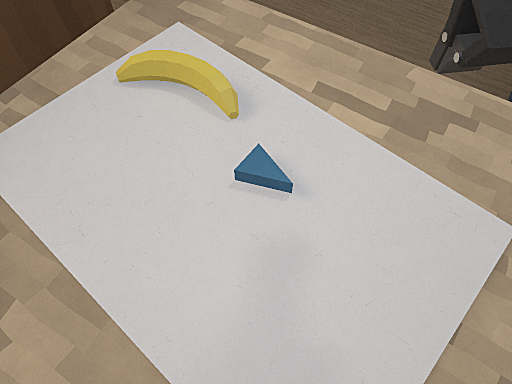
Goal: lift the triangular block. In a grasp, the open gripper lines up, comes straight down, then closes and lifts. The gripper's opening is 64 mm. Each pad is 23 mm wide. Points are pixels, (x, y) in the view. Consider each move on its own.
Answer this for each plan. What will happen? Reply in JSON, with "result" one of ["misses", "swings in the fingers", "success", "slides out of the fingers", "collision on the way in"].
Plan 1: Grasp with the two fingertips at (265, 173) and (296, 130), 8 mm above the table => {"result": "collision on the way in"}
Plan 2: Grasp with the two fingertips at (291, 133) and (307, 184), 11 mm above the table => {"result": "misses"}
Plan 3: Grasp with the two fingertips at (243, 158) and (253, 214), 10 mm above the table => {"result": "collision on the way in"}
